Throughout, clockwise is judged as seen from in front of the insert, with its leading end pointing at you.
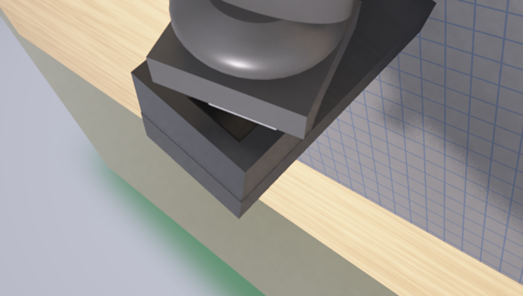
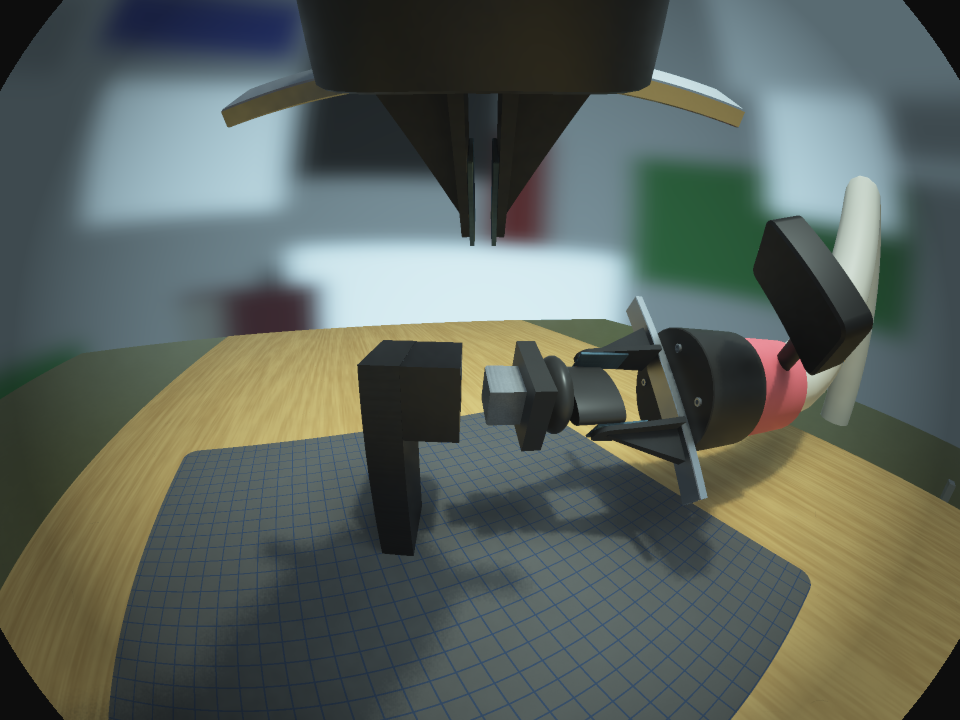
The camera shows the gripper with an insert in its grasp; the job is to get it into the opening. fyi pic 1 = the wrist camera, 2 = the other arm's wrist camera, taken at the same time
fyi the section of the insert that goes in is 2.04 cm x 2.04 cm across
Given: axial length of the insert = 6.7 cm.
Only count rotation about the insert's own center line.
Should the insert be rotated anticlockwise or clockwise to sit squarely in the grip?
clockwise
